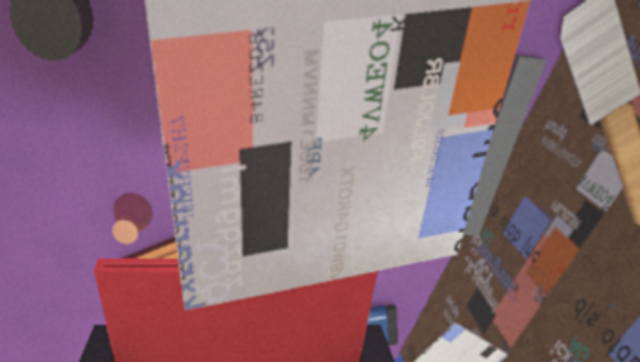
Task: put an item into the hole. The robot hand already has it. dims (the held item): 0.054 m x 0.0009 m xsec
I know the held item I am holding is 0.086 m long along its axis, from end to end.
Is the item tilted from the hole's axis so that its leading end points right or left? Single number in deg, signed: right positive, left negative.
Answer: 1
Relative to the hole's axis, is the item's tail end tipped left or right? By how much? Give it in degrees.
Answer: Left, 1°
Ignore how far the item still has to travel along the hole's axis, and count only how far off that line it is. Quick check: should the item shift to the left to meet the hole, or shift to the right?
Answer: It should shift to the left.
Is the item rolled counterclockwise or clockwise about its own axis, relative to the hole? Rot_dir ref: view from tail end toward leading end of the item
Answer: Counterclockwise
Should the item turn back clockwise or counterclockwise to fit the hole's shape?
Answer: clockwise
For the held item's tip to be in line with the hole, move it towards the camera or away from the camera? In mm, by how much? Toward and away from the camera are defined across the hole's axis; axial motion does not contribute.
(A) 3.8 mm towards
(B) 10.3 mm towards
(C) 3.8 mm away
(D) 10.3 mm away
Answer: D
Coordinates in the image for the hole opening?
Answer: (236, 265)
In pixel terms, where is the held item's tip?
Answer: (327, 280)
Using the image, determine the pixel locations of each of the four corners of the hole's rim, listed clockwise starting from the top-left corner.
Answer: (110, 263), (361, 263), (362, 266), (109, 266)
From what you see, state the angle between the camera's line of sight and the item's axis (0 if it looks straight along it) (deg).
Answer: 55°
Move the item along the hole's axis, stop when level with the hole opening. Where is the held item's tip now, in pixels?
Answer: (324, 300)
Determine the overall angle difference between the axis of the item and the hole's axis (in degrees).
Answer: 2°
